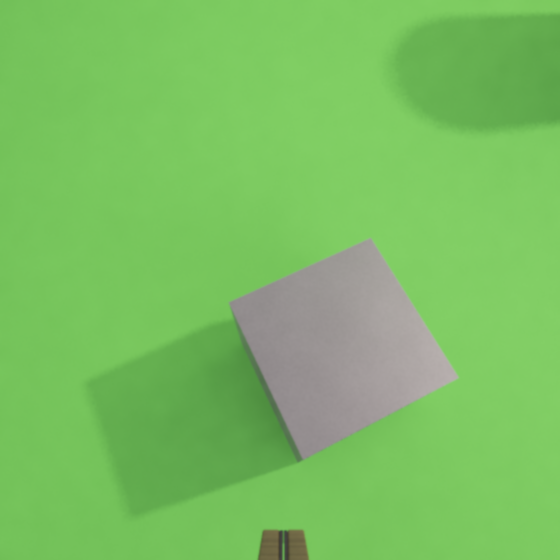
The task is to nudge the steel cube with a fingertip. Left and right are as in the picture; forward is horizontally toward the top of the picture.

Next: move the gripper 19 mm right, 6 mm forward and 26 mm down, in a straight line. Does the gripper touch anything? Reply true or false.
false
